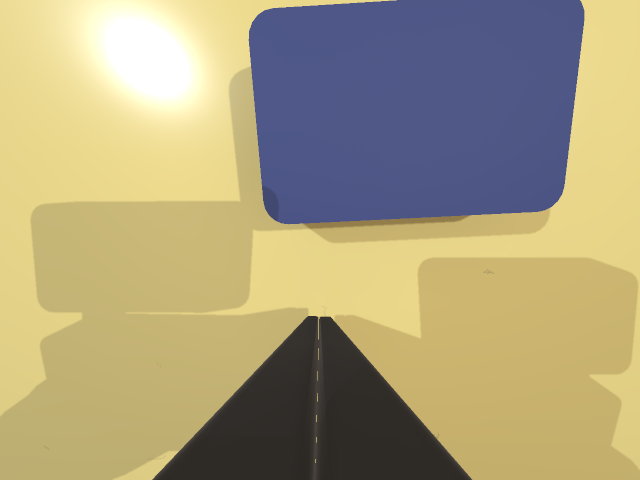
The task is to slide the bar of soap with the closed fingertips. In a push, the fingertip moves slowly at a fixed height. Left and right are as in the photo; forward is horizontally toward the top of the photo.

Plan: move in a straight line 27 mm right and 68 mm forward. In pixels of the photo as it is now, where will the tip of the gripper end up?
(407, 127)

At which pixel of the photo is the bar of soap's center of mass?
(400, 125)

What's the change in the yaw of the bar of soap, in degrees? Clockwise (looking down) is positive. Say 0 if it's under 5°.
0

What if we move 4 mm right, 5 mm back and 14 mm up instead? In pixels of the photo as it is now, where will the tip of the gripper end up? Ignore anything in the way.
(331, 364)

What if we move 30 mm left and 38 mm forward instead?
(227, 224)
